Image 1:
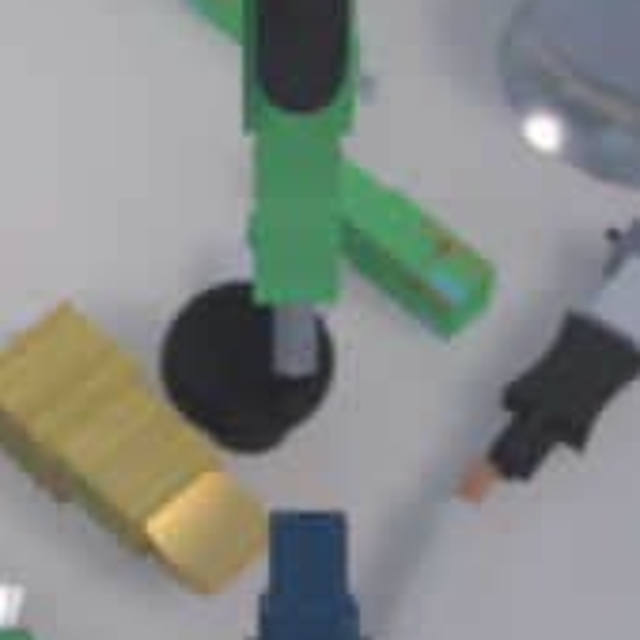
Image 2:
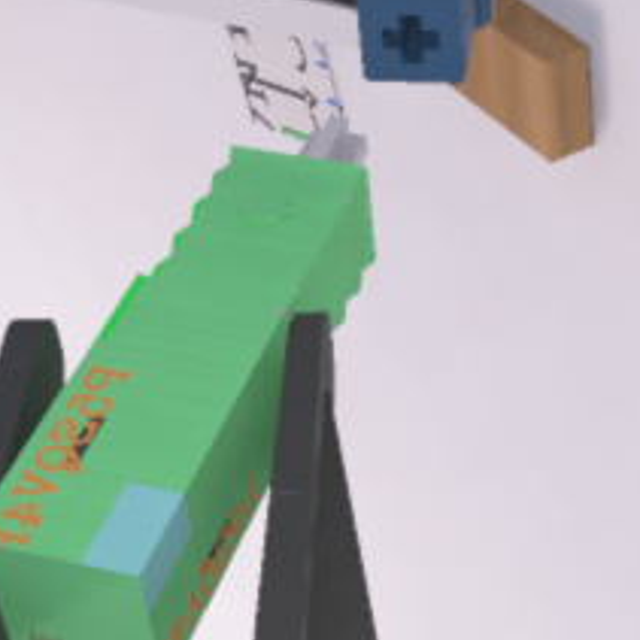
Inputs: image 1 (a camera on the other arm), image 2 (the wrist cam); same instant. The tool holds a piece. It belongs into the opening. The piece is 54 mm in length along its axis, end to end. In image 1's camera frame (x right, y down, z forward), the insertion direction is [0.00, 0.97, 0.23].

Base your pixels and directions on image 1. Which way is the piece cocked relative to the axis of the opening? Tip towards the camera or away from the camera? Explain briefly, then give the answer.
If it were straight, the piece would be seen about 88° from end-on
It's seen about 77° from end-on
Its back end leans 88 - 77 = 11° towards the camera, so its tip points away from the camera
So: away

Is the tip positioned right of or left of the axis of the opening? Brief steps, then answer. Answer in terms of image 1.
Tip at [295, 371], opening at [308, 516]
Gap along the axis ≈ 18.2 mm
Pushed straight in, it lands at [294, 520]
Its miss has a component of 14.0 px left
Scale that way ≈ 7.94 px/mm
Offset = 14.0 / 7.94 = 1.8 mm
So: left

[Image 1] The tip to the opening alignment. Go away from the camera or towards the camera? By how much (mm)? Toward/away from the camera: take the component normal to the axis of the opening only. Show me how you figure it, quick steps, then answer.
Image 1: tip at [295, 371], opening at [308, 516]
Image 2: tip at [341, 139], opening at [411, 39]
Let g be the gap along the axis, d the offset away from image 1's camera, and s the offset to the right in image 1
s ≈ -1.8 mm
In image 1 it looks 17.4 mm out along the axis: 0.99 g + 0.15 d = 17.4
In image 2 it looks -3.9 mm across the axis (right is positive): 0.98 d + 0.22 s = -3.9
Solving: g = 18.1 mm, d = -3.6 mm
So: 3.6 mm away
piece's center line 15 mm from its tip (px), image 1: [295, 242]
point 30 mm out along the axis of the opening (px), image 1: [310, 270]
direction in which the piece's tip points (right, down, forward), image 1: [0.00, 0.91, 0.41]
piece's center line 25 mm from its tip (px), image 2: [233, 327]
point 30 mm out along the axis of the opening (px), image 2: [364, 245]
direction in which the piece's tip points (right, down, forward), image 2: [0.28, -0.67, 0.69]
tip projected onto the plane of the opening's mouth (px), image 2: [371, 21]
